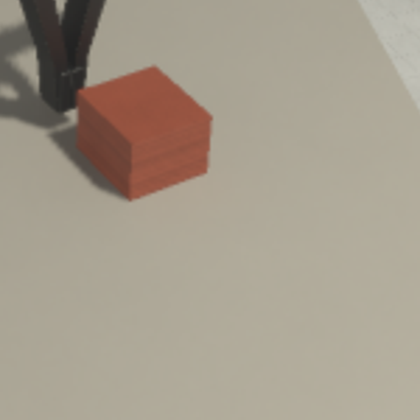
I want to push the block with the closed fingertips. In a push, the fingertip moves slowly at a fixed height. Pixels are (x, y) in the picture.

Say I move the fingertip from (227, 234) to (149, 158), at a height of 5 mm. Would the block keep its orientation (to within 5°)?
Yes.
